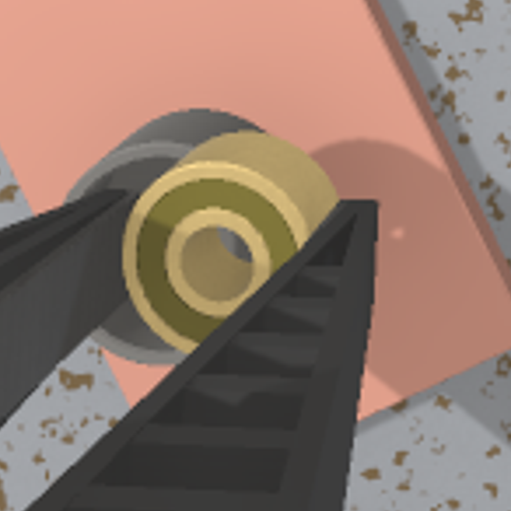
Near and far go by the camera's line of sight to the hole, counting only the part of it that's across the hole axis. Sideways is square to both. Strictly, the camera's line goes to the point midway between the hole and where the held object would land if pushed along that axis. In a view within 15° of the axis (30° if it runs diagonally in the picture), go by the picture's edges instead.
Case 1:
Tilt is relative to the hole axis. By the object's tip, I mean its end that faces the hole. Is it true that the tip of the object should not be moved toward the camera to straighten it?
Yes

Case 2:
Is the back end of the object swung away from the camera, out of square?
Yes

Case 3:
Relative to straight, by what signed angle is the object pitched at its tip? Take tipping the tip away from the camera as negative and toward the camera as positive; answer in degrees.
+4°

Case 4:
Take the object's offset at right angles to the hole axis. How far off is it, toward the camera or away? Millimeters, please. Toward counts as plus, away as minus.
+10.8 mm

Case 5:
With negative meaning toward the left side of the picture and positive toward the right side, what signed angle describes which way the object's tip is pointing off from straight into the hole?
+3°

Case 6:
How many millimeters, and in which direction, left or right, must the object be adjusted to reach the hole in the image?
5.9 mm, left
